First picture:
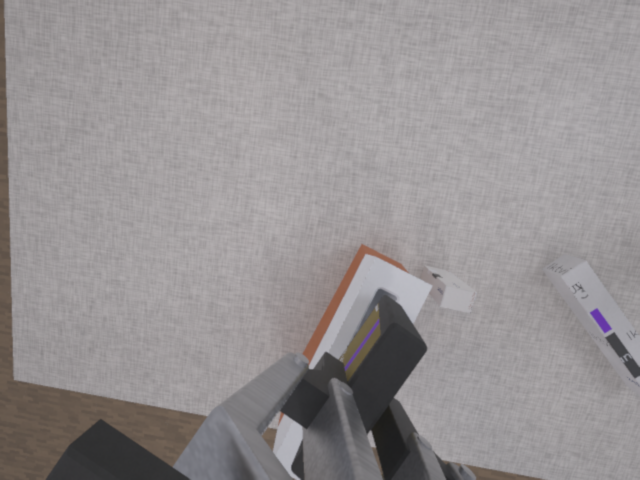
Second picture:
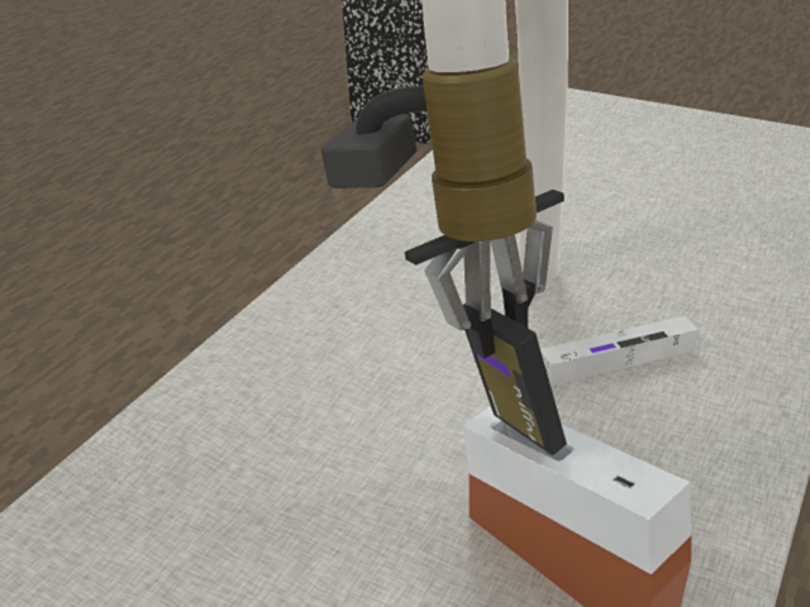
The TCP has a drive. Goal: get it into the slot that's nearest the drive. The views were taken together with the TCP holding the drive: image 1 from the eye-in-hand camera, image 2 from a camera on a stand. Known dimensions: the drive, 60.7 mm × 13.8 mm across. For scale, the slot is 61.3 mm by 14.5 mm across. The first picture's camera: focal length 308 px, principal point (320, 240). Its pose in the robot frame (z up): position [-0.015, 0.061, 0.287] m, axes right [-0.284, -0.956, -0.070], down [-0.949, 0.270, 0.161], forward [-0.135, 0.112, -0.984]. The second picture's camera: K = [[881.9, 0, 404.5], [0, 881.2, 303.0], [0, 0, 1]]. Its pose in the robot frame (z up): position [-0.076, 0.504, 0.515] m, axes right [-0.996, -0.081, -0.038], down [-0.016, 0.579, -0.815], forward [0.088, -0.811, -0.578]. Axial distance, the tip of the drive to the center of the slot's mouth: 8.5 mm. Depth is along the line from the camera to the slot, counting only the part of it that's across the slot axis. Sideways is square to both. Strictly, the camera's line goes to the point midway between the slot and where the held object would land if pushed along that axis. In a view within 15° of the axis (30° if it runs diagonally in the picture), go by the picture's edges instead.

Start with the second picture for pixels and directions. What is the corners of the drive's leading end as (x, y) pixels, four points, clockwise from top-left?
(495, 415), (507, 405), (565, 444), (553, 455)
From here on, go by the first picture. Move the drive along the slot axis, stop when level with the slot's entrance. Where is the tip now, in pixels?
(364, 335)
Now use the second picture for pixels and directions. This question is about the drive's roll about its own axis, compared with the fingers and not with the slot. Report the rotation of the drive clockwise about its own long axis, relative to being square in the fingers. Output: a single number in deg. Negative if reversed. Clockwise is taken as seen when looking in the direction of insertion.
0
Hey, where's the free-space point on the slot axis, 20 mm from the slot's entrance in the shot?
(527, 413)
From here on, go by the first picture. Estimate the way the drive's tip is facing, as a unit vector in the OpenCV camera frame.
[0.18, 0.08, 0.98]
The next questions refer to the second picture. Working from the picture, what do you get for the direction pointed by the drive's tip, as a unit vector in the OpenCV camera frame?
[0.30, 0.77, 0.57]
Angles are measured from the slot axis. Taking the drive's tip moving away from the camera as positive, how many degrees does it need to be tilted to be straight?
-9°
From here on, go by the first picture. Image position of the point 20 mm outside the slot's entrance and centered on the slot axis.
(373, 344)
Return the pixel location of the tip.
(366, 339)
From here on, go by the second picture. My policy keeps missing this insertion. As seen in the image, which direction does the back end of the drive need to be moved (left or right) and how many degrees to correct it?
Right, 8 degrees
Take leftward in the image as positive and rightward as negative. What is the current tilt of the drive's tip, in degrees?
-8°
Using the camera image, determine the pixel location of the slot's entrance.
(530, 437)
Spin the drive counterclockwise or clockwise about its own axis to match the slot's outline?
Counterclockwise
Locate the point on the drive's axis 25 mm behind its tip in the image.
(520, 402)
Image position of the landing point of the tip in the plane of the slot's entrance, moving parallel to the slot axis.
(530, 439)
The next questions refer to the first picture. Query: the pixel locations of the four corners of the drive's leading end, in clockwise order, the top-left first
(385, 296), (400, 306), (347, 382), (332, 371)
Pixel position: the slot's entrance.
(367, 334)
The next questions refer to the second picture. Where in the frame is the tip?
(529, 429)
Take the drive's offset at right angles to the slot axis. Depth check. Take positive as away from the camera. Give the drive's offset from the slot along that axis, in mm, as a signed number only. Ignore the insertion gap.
-2.5
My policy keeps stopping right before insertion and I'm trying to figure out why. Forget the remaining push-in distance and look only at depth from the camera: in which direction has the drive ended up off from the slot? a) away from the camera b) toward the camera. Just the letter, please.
b
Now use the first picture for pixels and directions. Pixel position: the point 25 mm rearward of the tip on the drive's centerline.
(364, 350)
